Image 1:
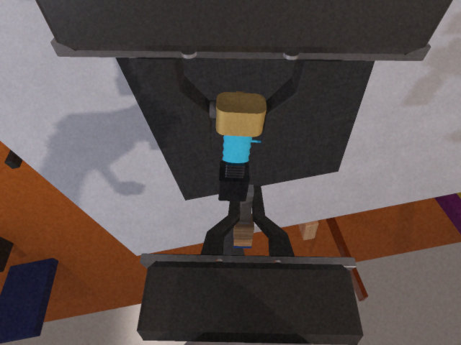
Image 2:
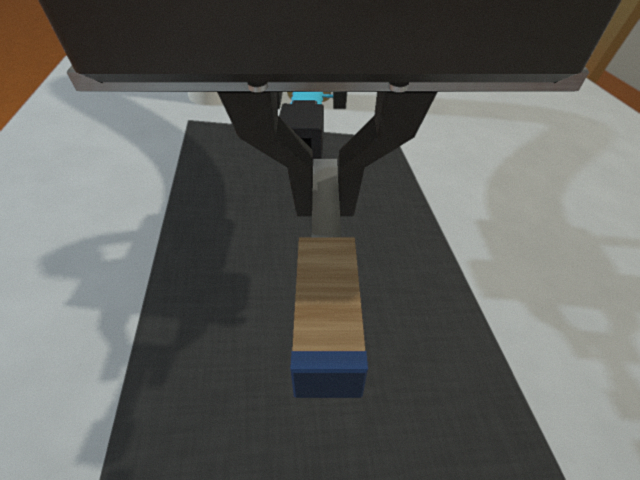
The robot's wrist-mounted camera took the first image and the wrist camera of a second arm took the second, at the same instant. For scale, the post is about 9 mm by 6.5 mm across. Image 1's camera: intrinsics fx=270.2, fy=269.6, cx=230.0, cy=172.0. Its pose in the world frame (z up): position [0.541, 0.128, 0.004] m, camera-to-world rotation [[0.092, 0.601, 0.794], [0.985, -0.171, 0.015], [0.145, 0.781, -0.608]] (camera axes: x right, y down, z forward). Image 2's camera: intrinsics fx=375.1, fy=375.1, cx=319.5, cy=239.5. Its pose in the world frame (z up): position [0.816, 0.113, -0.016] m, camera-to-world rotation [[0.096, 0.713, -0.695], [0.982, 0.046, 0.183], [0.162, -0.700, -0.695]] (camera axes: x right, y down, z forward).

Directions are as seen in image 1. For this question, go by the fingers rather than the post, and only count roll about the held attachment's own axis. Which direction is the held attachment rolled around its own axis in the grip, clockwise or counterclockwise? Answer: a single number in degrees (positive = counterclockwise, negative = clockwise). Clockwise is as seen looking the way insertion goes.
0.0
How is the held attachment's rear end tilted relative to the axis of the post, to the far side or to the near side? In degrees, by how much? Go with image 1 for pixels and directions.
1.1 degrees to the far side
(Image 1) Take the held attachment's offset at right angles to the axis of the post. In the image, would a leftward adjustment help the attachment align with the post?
No
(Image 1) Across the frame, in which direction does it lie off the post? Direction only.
left
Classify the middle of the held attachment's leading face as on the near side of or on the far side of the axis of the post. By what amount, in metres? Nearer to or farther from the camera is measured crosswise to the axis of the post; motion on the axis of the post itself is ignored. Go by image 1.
0.0064 m to the near side
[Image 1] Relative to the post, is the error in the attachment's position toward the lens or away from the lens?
Toward the lens
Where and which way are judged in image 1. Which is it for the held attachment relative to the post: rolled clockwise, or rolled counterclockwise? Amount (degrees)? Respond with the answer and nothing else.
0.1 degrees counterclockwise
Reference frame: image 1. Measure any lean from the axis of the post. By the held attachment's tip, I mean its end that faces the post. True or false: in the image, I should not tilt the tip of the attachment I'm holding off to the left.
True
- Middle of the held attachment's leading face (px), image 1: (232, 191)
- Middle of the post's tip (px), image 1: (247, 188)
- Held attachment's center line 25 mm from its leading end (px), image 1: (234, 167)
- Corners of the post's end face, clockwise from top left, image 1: (240, 184), (253, 184), (253, 192), (240, 192)
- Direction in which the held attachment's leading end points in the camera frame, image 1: [-0.05, 0.62, 0.78]
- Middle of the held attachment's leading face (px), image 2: (299, 146)
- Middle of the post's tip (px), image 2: (325, 166)
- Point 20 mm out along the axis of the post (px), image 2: (324, 139)
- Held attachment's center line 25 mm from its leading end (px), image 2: (304, 116)
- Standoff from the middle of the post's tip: 0.0047 m
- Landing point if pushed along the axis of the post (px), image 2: (298, 153)
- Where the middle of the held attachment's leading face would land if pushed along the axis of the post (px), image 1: (232, 195)
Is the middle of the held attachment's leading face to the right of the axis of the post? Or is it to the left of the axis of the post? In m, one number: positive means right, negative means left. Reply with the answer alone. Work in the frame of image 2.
-0.0103
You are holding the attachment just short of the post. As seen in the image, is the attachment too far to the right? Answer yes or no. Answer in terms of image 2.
No
